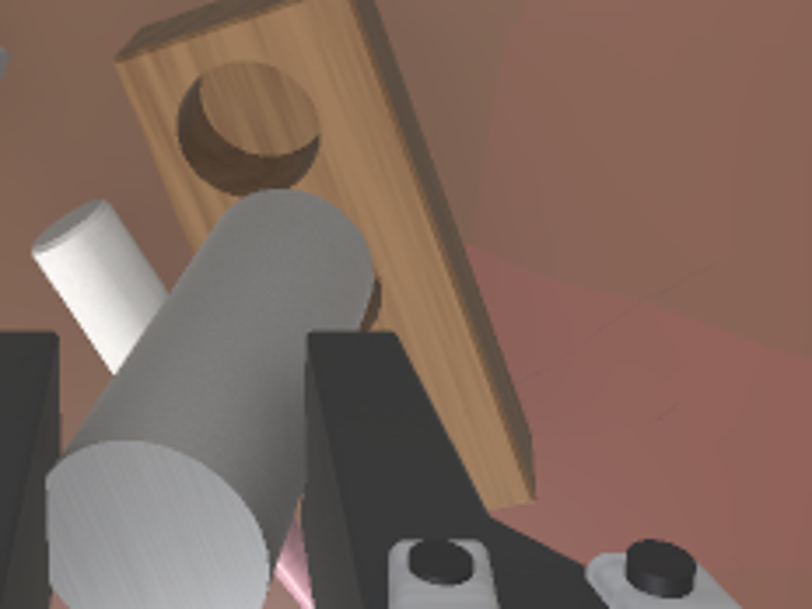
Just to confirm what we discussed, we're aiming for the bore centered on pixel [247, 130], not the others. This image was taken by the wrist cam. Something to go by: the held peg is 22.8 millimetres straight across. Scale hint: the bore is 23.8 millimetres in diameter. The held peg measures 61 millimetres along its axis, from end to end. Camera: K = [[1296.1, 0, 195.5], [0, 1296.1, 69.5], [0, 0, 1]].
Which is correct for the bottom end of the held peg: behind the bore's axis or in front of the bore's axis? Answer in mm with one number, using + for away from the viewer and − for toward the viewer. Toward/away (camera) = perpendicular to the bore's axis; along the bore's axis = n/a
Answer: 0.4

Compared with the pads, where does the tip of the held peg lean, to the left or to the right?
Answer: Right

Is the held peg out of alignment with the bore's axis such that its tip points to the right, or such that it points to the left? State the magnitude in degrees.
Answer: 4.4 degrees right

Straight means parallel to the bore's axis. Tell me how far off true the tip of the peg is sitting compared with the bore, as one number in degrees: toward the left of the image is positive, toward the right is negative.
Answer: -4.4°

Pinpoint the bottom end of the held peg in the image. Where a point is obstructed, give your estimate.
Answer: [289, 268]

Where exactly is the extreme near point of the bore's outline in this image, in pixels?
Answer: [272, 66]

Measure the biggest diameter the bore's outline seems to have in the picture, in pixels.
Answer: 146

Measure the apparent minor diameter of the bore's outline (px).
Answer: 134

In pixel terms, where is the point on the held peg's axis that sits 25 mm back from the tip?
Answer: [243, 359]

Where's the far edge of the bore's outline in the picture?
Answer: [224, 192]

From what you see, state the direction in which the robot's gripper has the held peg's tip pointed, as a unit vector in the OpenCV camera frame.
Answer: [0.28, -0.29, 0.92]

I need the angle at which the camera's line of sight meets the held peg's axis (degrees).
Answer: 28.3

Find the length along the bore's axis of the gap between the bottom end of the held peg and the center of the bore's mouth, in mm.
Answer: 39.2

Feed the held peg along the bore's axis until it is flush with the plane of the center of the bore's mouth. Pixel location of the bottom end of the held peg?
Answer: [321, 162]
